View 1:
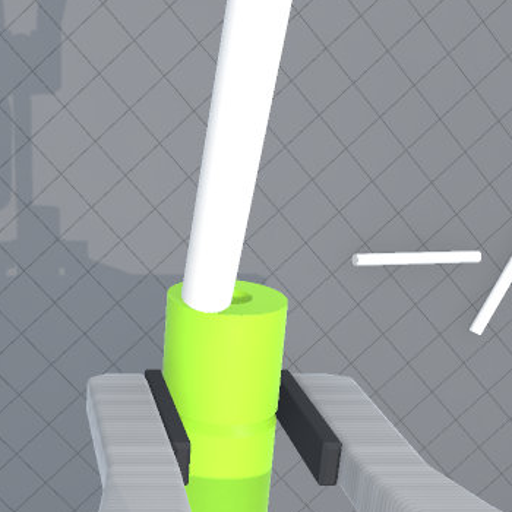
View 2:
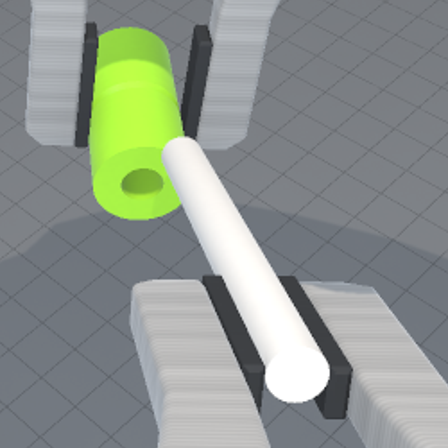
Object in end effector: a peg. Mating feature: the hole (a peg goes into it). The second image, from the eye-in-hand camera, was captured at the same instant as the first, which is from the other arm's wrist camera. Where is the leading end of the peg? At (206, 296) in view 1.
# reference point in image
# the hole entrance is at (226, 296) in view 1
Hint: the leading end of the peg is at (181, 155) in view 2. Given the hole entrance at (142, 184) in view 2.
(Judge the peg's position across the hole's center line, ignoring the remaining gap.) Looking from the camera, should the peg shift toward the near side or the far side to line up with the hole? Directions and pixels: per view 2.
Far side
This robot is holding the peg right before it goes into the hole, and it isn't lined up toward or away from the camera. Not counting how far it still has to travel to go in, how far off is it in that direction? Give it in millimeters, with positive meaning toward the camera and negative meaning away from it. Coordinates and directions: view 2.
+4.9 mm
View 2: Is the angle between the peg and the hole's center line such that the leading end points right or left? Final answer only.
Left
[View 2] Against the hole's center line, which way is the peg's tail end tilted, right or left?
Right
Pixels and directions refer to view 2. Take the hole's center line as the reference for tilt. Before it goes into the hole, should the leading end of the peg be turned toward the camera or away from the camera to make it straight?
toward
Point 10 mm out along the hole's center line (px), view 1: (234, 189)
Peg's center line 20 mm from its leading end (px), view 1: (244, 84)
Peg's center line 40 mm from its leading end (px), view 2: (275, 333)
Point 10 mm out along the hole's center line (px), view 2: (151, 248)
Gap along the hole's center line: 1.9 mm
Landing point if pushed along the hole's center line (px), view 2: (179, 144)
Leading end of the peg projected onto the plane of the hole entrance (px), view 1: (204, 317)
